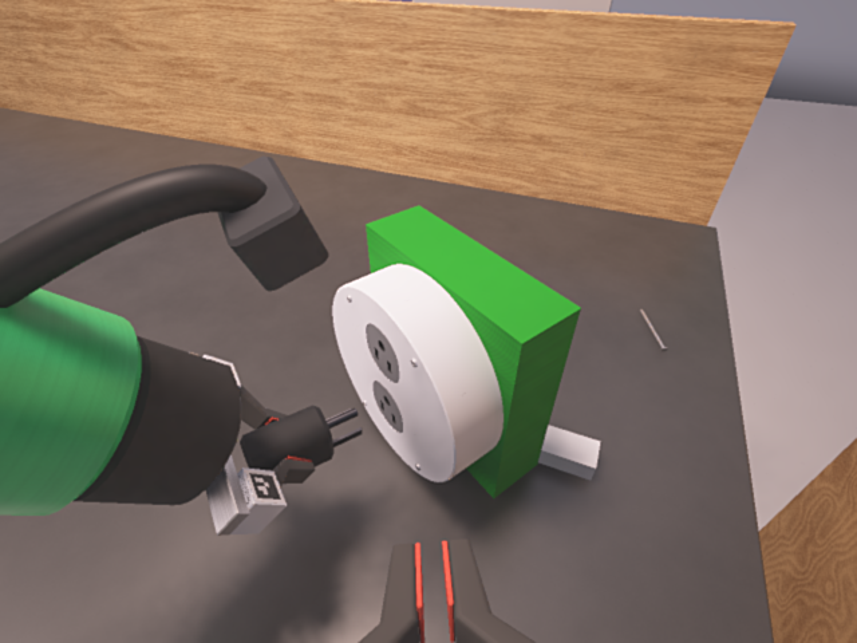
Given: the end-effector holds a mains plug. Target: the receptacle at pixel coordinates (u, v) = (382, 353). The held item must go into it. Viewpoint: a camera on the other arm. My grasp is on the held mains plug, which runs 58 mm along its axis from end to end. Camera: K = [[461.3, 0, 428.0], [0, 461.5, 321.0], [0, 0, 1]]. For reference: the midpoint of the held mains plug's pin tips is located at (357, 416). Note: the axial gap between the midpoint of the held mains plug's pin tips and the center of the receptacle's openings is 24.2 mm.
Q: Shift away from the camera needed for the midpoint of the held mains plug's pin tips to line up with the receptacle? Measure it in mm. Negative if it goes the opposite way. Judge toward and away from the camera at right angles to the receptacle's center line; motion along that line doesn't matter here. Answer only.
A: -16

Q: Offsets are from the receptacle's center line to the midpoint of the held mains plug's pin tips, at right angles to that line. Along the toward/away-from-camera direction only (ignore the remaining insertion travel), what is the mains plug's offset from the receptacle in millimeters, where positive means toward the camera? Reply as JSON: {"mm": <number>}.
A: {"mm": -16}

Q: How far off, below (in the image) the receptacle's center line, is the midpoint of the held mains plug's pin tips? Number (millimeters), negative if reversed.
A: 24

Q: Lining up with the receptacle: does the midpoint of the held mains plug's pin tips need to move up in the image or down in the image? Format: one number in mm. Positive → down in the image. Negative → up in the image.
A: -24

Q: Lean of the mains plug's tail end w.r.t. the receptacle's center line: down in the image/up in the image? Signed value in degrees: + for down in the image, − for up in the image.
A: -5

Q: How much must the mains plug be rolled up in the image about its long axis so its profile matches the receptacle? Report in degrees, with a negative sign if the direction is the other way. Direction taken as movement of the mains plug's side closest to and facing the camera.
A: 12
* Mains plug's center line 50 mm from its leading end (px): (266, 458)
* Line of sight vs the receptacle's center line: 70 degrees
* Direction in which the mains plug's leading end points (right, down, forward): [0.86, -0.34, 0.38]
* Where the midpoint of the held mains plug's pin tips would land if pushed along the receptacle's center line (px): (393, 395)
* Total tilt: 6 degrees
